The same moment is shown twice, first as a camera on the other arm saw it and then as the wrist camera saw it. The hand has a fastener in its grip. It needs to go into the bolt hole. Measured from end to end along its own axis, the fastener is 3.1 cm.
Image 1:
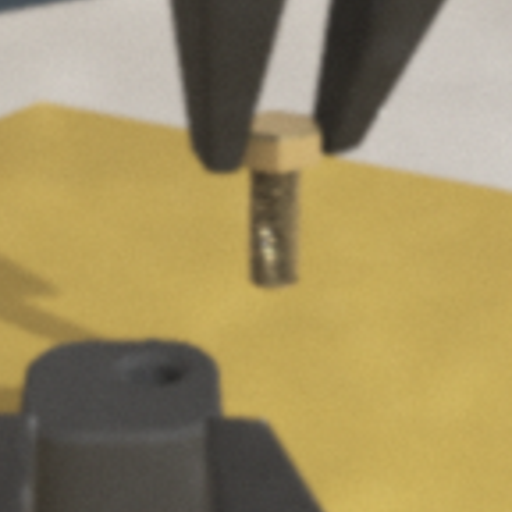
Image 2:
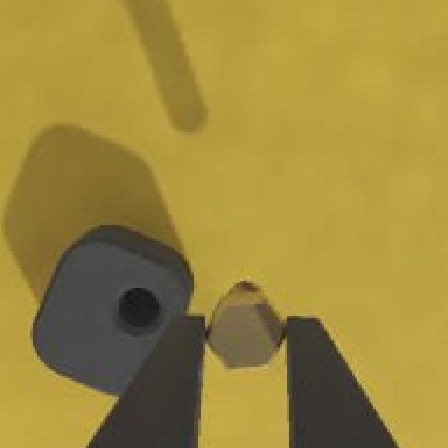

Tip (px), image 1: (273, 280)
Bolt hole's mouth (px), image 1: (152, 368)
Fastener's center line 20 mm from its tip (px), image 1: (274, 181)
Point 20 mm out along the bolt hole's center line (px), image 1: (150, 267)
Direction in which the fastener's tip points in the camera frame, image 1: [0.02, 0.92, 0.40]
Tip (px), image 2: (245, 299)
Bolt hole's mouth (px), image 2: (137, 309)
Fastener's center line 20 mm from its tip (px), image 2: (245, 321)
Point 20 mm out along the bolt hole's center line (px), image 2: (127, 331)
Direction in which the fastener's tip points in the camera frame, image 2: [0.00, -0.19, 0.98]
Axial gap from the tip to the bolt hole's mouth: 10.0 mm
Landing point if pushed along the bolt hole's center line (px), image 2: (245, 290)
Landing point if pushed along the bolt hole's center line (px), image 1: (273, 328)
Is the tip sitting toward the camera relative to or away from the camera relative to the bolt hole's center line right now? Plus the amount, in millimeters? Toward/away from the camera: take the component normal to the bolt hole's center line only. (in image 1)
17.2 mm away
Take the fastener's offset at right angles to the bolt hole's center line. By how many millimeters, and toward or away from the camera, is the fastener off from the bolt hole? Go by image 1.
17.2 mm away from the camera.
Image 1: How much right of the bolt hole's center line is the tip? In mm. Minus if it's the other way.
22.7
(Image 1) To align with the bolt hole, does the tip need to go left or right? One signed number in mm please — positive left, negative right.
22.7
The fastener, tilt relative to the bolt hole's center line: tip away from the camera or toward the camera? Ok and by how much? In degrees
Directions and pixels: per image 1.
0.1 degrees toward
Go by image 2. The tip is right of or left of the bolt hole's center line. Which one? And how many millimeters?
28.0 mm right
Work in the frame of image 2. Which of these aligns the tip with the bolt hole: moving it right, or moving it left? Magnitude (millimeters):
28.0 mm left
